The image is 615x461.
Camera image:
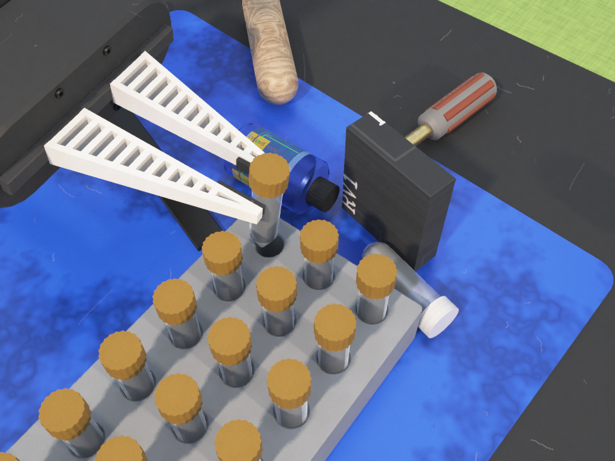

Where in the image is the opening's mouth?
[269, 244]
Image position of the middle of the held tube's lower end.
[262, 244]
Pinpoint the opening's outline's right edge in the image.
[283, 242]
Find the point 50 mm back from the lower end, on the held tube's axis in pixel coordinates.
[267, 188]
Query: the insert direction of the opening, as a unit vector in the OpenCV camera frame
[0.01, 0.57, 0.82]
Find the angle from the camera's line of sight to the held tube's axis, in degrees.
31 deg
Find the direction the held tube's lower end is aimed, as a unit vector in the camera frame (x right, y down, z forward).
[-0.11, 0.53, 0.84]
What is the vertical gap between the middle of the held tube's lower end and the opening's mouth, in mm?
0 mm
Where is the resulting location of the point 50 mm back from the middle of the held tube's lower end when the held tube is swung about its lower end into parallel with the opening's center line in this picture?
[255, 184]
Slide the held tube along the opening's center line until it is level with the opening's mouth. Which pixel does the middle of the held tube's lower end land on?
[262, 244]
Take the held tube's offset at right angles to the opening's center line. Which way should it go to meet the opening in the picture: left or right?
Right
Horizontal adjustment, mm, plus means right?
4 mm
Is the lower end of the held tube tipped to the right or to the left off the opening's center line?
left
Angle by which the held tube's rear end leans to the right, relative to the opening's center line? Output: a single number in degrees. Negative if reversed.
6
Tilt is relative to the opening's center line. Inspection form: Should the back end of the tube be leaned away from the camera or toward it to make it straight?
The back end should be leaned 3° away from the camera.
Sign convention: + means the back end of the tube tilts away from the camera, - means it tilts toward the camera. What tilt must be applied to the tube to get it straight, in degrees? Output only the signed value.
+3
